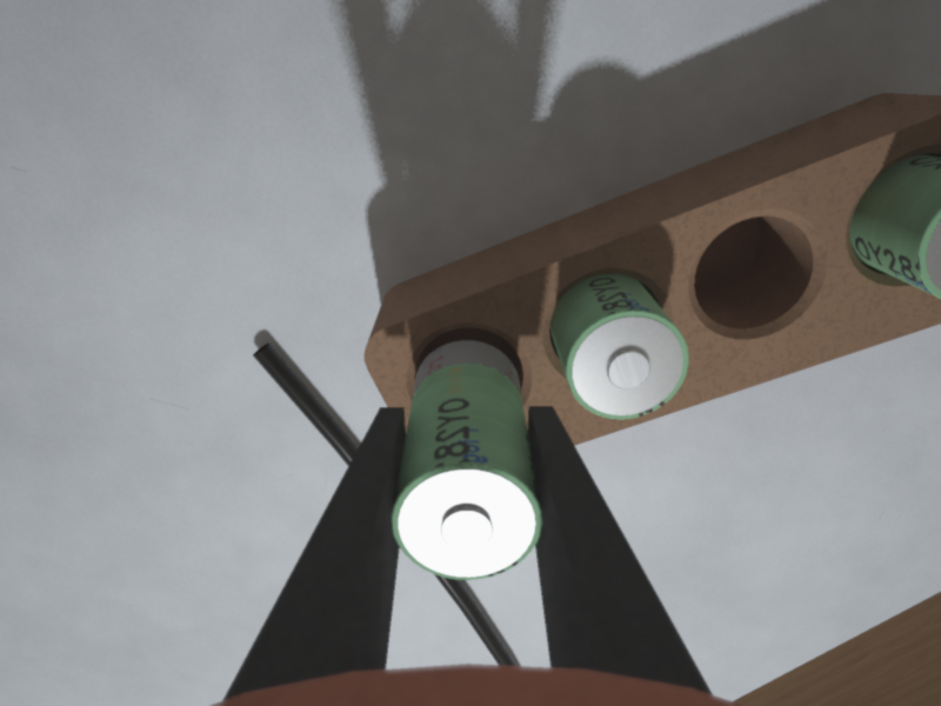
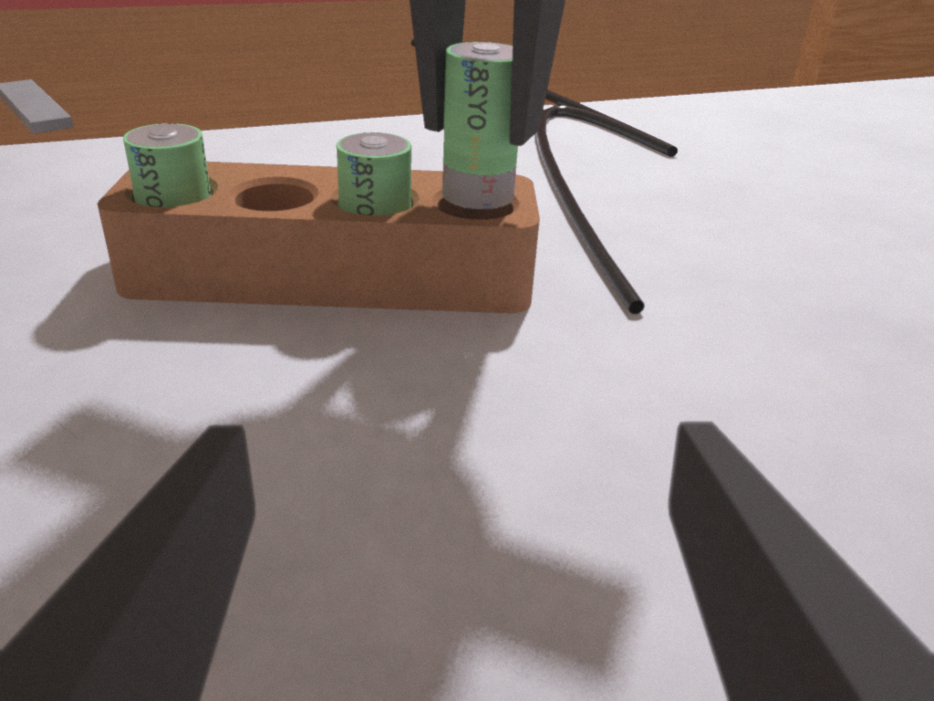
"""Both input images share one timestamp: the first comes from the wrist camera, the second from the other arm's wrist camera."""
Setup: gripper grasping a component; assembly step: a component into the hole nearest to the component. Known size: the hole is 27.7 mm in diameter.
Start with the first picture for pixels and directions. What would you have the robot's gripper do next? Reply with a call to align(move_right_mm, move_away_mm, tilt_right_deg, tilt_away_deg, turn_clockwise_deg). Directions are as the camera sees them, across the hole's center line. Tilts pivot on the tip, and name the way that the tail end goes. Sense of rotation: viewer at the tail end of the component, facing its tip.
align(0.5, -0.5, 0, 0, 0)
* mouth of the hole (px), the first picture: x=469, y=381
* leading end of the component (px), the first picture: x=467, y=387
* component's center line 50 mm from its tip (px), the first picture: x=466, y=525
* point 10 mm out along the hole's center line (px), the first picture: x=469, y=401
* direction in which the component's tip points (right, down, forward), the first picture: [0.00, -0.43, 0.90]
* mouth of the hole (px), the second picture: x=475, y=201
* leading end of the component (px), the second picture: x=478, y=195
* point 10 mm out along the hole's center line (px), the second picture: x=477, y=174
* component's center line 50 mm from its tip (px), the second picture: x=486, y=50
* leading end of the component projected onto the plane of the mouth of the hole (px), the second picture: x=477, y=201
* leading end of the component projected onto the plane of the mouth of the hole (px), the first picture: x=467, y=383
